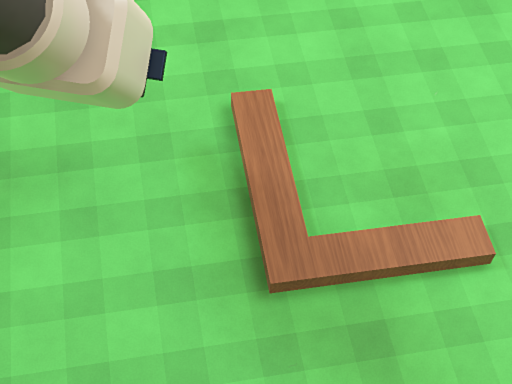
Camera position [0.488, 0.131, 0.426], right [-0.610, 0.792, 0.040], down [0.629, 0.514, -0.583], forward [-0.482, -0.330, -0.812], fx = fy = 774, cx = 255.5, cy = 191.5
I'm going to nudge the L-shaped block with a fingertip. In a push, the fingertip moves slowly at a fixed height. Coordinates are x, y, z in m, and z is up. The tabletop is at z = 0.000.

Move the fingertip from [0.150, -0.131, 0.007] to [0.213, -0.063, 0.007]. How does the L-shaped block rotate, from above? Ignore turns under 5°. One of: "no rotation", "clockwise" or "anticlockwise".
anticlockwise
